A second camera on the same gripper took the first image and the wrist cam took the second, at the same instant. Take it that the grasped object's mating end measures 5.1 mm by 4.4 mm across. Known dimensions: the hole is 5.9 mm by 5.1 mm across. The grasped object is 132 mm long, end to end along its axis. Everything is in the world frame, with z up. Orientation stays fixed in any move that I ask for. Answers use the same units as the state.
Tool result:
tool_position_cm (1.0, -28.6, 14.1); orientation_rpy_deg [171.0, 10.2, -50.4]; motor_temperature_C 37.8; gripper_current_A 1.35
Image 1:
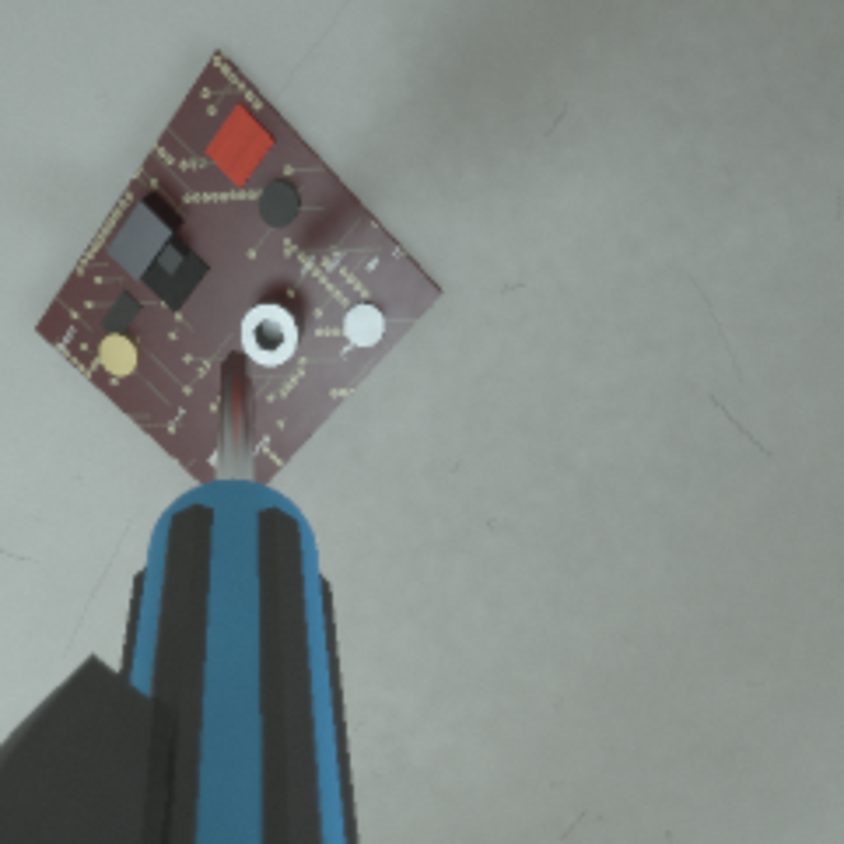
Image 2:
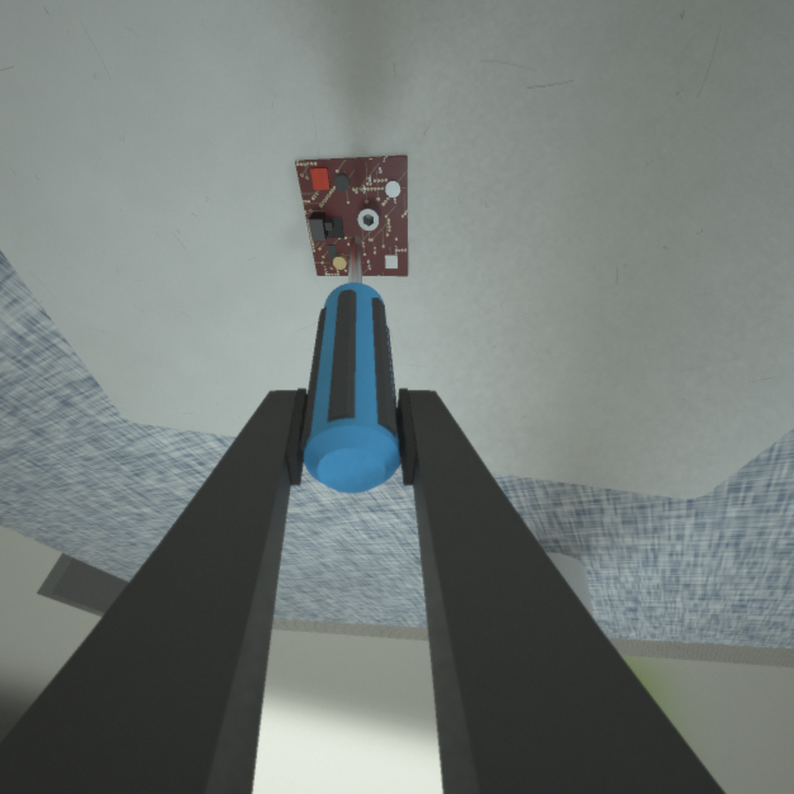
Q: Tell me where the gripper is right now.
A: (1.0, -28.6, 14.1)
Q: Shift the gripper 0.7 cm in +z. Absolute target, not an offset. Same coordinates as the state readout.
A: (1.0, -28.6, 14.8)
